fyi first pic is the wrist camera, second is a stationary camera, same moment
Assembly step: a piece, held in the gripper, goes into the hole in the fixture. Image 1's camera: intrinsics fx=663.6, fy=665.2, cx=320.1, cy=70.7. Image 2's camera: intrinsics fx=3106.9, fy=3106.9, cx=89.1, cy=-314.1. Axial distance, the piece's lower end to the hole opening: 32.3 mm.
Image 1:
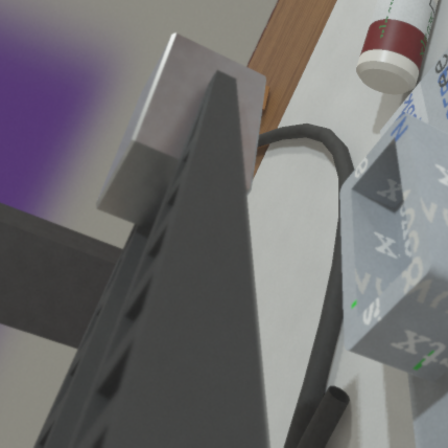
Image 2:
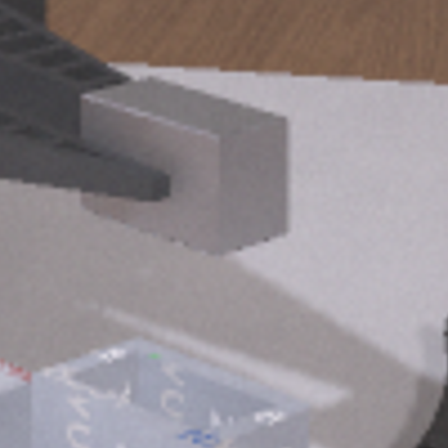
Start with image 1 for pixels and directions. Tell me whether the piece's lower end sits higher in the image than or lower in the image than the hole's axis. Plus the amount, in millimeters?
0 mm

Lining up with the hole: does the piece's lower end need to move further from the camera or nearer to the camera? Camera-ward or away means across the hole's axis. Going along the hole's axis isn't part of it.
Nearer

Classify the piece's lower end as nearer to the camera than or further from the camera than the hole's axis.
Further

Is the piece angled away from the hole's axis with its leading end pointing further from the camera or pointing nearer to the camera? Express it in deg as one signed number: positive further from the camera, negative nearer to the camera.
0

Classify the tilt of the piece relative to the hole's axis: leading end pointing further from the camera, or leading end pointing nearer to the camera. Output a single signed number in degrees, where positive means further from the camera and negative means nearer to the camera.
0
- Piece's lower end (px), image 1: x=240, y=157
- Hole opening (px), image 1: x=377, y=220
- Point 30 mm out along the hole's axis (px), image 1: x=251, y=164
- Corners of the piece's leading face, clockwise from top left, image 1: x=266, y=80, x=251, y=190, x=209, y=248, x=231, y=133
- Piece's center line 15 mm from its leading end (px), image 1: x=171, y=127
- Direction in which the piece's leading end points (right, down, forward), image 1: [0.86, 0.43, 0.27]
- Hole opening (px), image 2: x=169, y=390
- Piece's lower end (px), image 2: x=182, y=222
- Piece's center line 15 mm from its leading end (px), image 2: x=183, y=143
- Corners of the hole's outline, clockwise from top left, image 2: x=65, y=375, x=137, y=350, x=276, y=405, x=203, y=432
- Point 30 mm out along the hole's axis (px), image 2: x=170, y=233
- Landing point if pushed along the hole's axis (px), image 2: x=181, y=391
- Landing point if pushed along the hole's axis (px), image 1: x=374, y=217

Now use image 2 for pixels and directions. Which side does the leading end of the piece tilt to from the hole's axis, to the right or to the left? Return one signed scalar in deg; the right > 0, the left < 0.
0
